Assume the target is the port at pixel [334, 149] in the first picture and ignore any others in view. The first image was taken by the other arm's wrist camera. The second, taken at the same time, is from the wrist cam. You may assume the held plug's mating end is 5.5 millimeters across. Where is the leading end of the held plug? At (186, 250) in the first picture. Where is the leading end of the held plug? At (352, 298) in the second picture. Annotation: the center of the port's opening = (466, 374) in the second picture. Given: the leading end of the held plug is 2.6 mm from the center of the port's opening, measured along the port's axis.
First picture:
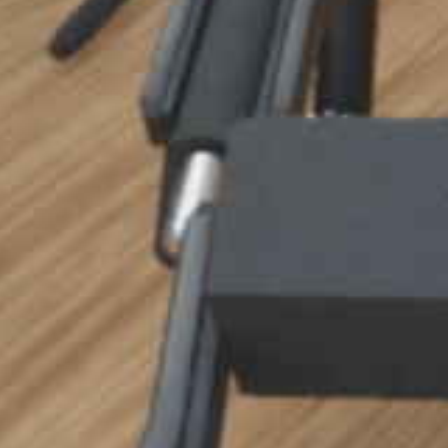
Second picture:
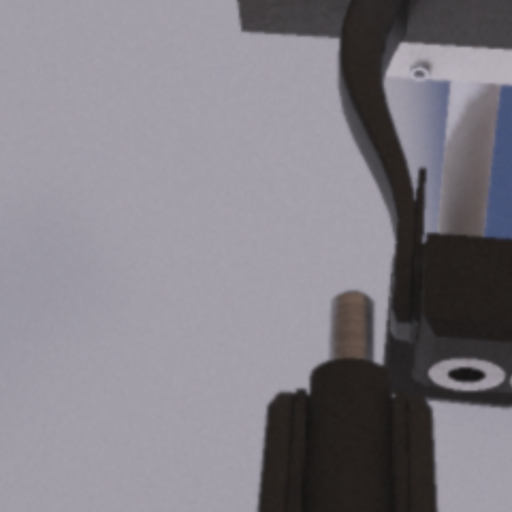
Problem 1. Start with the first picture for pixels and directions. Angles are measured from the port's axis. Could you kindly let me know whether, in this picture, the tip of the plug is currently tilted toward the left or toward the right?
The tip is tilted toward the left.
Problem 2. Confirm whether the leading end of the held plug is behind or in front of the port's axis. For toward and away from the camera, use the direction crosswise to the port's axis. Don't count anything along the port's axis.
behind
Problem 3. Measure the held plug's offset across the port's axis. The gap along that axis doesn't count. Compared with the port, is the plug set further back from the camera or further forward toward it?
Further back
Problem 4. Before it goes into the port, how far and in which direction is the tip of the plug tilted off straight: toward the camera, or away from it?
4° toward the camera
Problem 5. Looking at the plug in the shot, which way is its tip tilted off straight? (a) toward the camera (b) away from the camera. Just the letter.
a
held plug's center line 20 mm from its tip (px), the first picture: (226, 98)
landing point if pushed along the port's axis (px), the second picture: (354, 280)
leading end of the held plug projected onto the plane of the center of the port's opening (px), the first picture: (182, 273)
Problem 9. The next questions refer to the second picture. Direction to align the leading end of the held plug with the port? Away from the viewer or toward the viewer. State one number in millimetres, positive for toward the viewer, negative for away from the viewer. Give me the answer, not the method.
-26.7
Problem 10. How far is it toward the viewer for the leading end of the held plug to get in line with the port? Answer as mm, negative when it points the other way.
-26.7
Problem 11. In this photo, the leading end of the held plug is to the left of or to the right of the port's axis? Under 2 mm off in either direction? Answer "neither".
left
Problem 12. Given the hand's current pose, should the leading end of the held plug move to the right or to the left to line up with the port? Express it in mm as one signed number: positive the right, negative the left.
16.0
